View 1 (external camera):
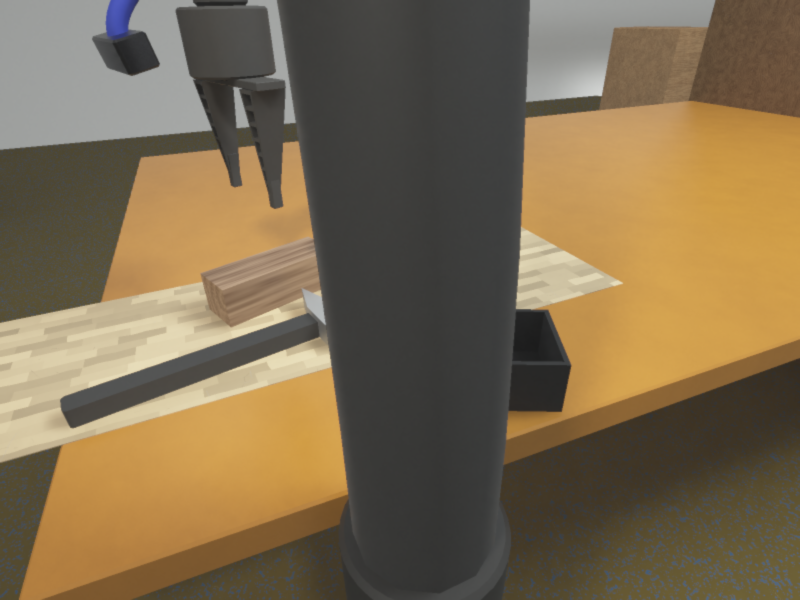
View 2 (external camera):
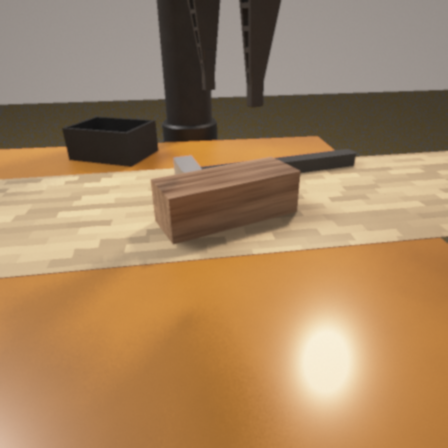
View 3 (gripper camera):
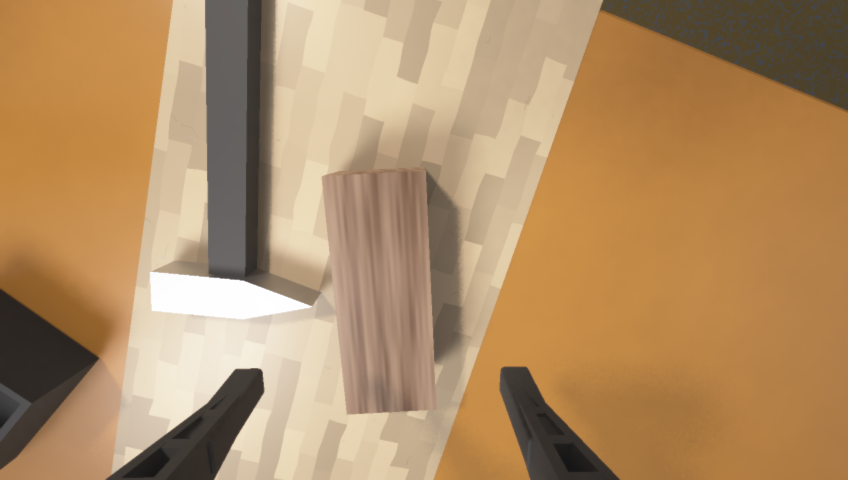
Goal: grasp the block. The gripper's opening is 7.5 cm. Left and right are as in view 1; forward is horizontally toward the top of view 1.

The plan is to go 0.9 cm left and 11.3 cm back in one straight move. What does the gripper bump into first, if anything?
Nothing
